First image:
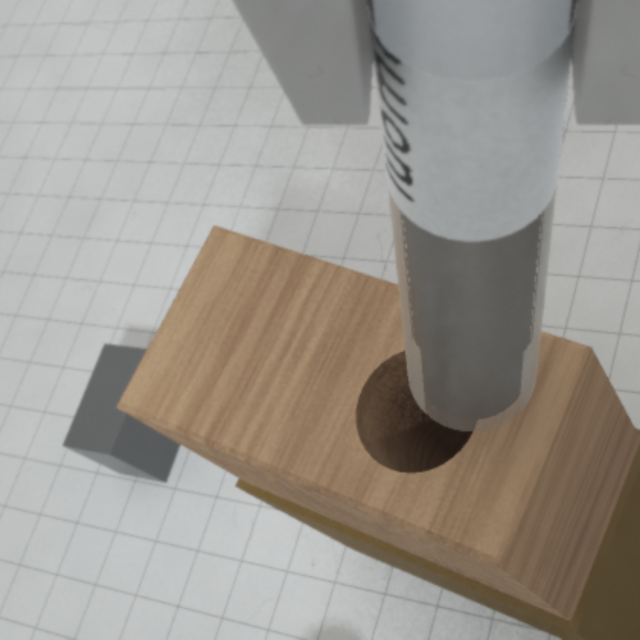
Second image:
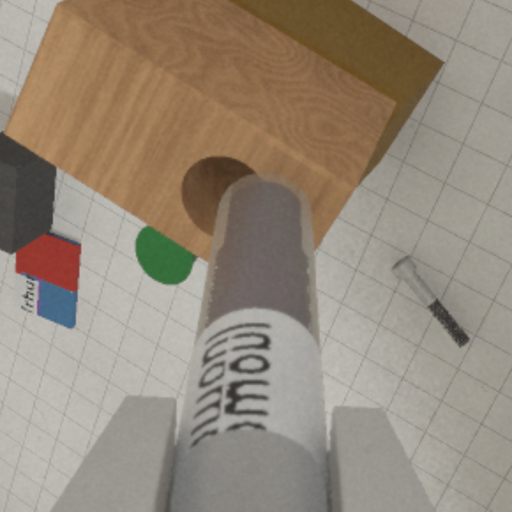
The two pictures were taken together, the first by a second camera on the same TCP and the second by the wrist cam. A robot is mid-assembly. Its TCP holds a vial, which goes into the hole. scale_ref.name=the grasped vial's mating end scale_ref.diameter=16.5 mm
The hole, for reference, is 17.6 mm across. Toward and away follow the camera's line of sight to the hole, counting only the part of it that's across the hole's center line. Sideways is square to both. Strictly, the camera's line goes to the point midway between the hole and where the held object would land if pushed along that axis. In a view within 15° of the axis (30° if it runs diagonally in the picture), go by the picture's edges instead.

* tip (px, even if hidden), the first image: (472, 374)
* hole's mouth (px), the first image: (416, 408)
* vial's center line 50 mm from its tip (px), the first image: (472, 147)
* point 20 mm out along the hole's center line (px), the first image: (364, 358)
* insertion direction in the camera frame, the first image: [0.27, 0.43, 0.86]
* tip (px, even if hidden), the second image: (264, 214)
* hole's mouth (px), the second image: (225, 199)
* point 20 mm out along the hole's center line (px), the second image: (184, 253)
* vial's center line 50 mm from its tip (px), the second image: (255, 382)
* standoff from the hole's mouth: 5.9 mm
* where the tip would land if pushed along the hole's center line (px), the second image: (274, 199)
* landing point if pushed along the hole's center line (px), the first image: (484, 389)
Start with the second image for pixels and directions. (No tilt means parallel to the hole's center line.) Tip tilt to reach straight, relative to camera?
12° toward the camera.
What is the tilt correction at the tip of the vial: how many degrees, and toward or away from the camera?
12° toward the camera
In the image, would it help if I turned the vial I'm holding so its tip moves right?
Yes
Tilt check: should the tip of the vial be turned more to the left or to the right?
right
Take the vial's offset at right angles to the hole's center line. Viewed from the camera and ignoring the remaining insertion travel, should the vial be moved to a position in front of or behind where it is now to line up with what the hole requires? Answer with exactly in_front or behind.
behind
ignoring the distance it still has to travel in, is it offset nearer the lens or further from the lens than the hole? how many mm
nearer the lens, 6.1 mm
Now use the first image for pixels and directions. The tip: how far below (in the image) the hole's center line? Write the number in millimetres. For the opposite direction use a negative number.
-1.9
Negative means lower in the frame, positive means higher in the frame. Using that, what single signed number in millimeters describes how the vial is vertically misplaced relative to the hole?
+1.9 mm
